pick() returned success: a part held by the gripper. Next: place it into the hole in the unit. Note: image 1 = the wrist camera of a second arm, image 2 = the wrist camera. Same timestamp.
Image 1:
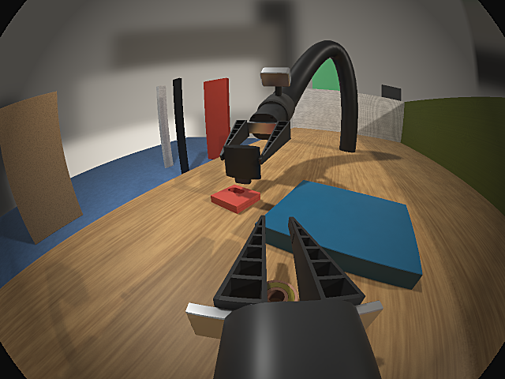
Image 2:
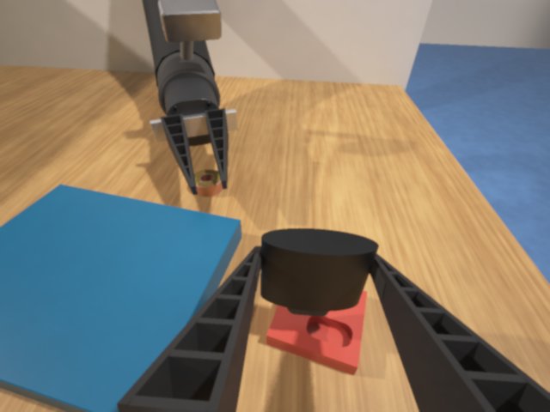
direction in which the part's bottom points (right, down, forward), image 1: [0.05, 0.89, 0.45]
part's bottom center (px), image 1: (243, 182)
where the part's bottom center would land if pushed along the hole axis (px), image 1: (243, 193)
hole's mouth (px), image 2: (329, 330)
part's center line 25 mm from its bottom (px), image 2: (312, 280)
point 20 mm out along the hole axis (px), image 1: (235, 178)
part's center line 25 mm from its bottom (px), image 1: (242, 166)
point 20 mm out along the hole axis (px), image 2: (334, 313)
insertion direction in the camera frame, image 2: [-0.03, 0.77, 0.64]
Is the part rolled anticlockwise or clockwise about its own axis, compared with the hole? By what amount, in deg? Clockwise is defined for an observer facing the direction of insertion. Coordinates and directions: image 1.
15° anticlockwise
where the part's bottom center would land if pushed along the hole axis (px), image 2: (304, 322)
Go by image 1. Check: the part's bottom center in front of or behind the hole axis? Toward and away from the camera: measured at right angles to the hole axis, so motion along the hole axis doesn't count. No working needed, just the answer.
in front
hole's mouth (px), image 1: (236, 190)
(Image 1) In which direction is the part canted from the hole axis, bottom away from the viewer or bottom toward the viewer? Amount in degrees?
2° away
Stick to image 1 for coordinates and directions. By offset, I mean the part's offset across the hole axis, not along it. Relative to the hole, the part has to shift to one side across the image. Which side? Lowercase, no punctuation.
left
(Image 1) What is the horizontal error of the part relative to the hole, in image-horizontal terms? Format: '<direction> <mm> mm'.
right 11.6 mm
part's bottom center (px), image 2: (307, 306)
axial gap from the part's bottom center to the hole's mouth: 18.3 mm
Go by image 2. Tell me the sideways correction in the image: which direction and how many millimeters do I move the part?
Right, 16.1 mm
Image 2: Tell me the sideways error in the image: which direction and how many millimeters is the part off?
Left, 16.1 mm
